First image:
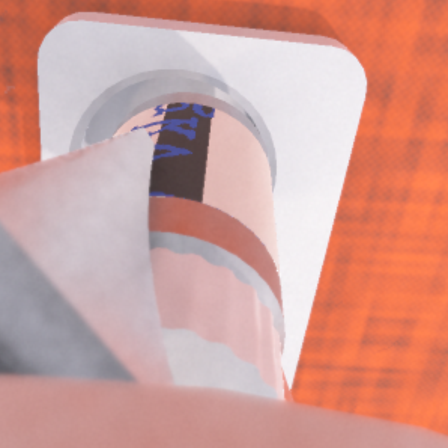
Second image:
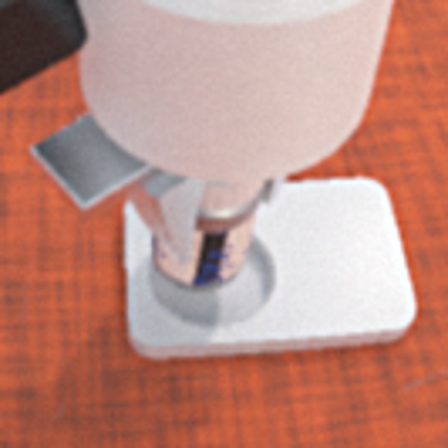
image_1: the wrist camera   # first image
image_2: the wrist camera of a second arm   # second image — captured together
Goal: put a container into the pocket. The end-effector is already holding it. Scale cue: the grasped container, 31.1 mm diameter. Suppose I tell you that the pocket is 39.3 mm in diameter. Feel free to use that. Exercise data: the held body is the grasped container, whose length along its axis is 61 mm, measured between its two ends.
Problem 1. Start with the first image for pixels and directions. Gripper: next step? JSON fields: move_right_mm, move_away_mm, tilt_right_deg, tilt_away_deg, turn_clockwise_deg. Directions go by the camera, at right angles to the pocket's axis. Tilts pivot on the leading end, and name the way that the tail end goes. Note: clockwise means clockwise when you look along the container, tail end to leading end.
{"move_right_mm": -3.0, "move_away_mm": 5.1, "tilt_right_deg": 3, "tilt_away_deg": -2, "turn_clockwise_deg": 0}
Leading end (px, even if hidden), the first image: [188, 167]
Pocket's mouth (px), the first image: [172, 174]
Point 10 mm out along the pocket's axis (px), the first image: [170, 196]
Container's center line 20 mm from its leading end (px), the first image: [179, 221]
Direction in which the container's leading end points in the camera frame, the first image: [0.06, -0.55, 0.83]
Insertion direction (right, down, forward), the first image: [0.00, -0.53, 0.85]
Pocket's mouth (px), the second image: [212, 271]
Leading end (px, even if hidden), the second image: [197, 253]
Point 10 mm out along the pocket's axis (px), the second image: [214, 255]
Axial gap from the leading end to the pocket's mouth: 7.5 mm
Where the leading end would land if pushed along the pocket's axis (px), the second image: [196, 265]
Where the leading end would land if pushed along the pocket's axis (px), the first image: [188, 152]

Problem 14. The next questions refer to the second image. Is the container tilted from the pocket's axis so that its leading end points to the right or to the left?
Left

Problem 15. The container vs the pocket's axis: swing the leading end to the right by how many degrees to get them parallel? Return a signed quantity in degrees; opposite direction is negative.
3
